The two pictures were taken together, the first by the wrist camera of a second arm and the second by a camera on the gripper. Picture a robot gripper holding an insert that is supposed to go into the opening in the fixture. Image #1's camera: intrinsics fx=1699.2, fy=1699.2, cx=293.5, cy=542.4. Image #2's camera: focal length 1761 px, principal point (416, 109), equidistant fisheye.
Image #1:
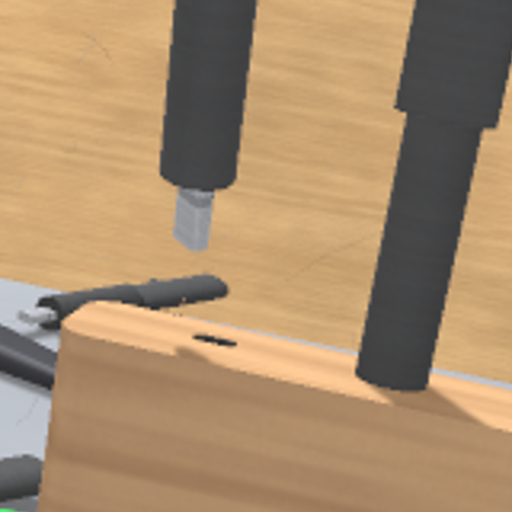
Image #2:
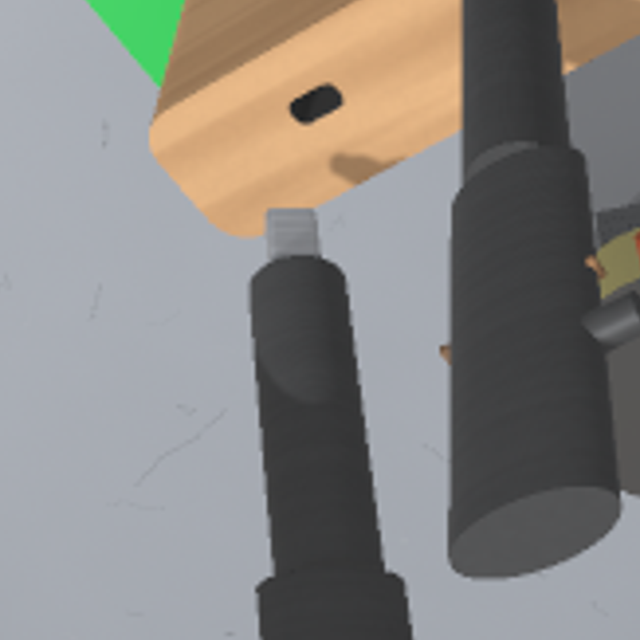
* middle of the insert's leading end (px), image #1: (190, 242)
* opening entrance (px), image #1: (214, 340)
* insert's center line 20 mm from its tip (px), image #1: (209, 60)
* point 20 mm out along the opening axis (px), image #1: (244, 158)
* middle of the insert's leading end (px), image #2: (290, 216)
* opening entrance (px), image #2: (316, 104)
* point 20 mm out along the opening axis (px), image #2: (299, 240)
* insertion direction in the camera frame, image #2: [0.02, -0.54, 0.84]
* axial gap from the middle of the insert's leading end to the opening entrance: 11 mm
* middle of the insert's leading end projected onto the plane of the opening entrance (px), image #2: (299, 146)
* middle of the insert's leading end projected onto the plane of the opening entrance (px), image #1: (175, 338)
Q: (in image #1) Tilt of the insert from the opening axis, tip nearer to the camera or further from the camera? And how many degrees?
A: further, 15°
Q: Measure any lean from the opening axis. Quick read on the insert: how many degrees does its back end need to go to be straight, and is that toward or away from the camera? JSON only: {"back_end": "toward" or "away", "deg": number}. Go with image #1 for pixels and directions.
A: {"back_end": "away", "deg": 15}
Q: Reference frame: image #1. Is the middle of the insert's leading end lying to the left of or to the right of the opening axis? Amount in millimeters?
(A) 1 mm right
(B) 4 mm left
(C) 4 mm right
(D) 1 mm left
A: B
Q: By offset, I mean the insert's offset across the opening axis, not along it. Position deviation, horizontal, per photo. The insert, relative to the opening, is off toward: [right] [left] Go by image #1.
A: Left
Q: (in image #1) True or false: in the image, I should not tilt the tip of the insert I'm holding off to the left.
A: False
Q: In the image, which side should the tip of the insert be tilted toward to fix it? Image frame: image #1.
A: Left
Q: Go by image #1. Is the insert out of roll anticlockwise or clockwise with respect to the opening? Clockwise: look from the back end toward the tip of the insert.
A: clockwise
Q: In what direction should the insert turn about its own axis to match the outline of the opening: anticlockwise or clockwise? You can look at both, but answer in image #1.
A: anticlockwise
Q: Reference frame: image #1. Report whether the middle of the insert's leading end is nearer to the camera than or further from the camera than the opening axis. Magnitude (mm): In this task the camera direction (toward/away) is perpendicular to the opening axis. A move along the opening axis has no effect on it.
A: nearer, 2 mm
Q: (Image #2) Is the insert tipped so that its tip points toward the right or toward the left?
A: Its tip points toward the left.
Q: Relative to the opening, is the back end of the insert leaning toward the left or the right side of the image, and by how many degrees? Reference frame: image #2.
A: Toward the right side, 10 degrees
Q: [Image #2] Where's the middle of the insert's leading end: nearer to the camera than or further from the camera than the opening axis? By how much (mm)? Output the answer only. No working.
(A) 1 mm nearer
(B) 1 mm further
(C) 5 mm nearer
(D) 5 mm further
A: D
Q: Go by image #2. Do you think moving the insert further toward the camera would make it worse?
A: No
